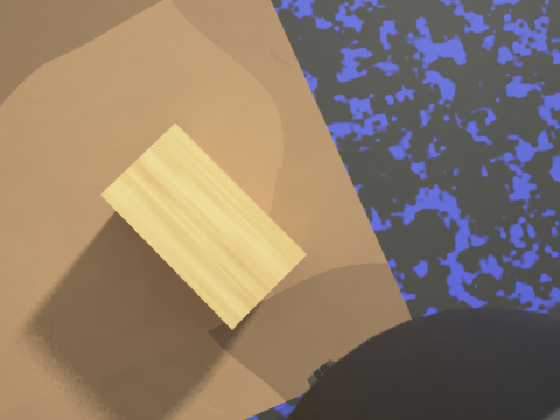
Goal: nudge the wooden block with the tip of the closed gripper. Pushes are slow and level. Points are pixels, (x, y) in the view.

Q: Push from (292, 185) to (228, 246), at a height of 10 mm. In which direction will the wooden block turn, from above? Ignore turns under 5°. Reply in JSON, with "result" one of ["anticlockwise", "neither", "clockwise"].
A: {"result": "clockwise"}
